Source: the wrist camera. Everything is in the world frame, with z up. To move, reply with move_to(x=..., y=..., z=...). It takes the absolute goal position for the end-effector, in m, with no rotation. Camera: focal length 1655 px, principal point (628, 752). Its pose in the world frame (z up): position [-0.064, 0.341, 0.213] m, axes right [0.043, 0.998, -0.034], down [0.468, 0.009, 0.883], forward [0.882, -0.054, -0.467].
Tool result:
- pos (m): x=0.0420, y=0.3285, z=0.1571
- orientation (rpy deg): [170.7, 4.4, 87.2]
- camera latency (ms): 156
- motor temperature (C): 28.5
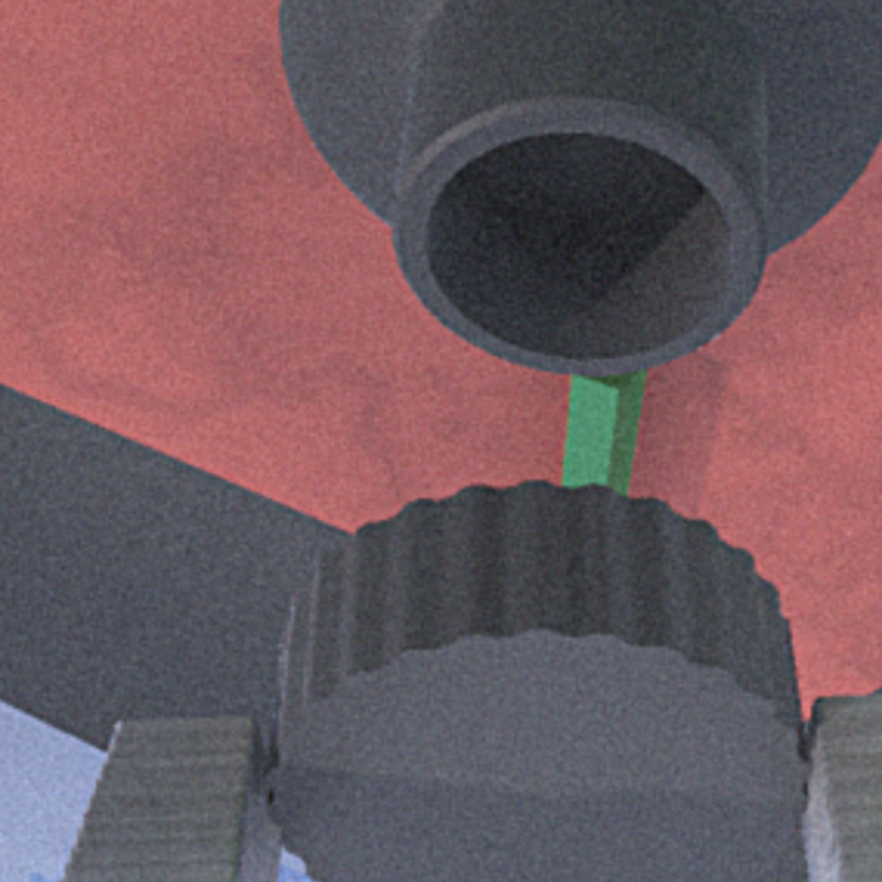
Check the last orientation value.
[170.7, 4.4, 87.2]

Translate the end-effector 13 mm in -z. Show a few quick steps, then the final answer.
Now at x=0.0420, y=0.3285, z=0.1571
Move by x=0.0000, y=0.0000, z=-0.0130
x: 0.0420 + 0.0000 = 0.0420
y: 0.3285 + 0.0000 = 0.3285
z: 0.1571 - 0.0130 = 0.1441
Final answer: move_to(x=0.0420, y=0.3285, z=0.1441)
